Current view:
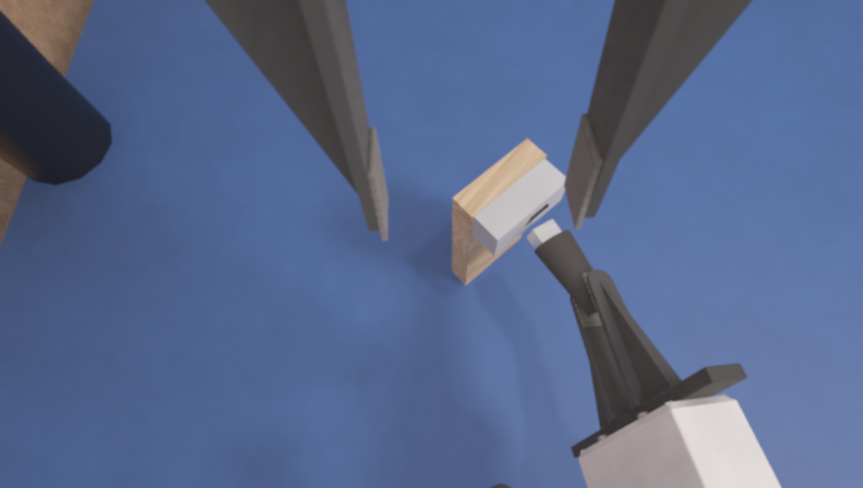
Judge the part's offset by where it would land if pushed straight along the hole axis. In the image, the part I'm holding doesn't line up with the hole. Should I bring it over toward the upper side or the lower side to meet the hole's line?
upper
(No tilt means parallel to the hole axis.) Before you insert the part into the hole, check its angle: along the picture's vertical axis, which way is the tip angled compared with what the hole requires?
Up
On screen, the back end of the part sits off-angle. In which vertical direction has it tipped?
Down
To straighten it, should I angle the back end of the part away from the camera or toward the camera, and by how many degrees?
Away from the camera, 5 degrees
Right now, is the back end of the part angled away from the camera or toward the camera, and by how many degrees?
Toward the camera, 5 degrees
